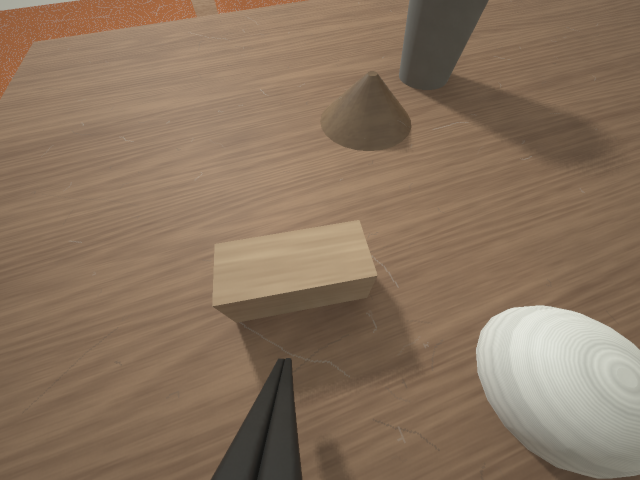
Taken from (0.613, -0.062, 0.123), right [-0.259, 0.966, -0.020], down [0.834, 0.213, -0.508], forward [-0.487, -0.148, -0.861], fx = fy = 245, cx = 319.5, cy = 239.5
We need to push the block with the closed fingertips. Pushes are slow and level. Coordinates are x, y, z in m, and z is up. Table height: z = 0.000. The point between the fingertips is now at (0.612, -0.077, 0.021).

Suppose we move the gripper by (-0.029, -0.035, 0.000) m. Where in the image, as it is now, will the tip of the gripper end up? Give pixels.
(233, 275)

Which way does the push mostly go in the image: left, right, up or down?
up

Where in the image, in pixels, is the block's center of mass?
(296, 272)

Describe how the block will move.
It slides, and turns clockwise by about 25° (seen from above).

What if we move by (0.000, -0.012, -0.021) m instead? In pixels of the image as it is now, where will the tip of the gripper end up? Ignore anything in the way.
(267, 363)
